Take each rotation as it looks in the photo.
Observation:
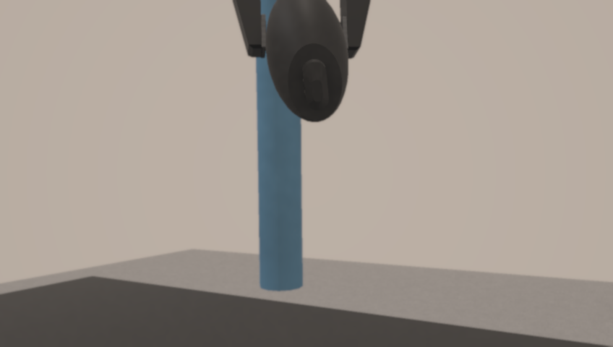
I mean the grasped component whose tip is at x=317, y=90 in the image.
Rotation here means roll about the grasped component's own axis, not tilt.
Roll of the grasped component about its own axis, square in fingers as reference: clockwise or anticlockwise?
anticlockwise
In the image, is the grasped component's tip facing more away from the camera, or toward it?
toward
